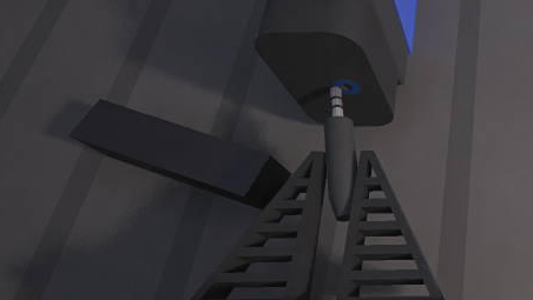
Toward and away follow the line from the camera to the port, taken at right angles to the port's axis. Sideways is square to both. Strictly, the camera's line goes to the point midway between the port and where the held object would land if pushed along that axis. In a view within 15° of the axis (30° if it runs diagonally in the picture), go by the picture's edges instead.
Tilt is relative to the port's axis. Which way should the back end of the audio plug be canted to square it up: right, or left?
It should be canted left.

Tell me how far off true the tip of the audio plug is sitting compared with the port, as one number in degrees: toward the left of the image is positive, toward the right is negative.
11°

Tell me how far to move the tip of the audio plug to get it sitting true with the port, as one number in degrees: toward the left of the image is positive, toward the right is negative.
-11°

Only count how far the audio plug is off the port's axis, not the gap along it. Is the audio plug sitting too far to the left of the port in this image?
Yes
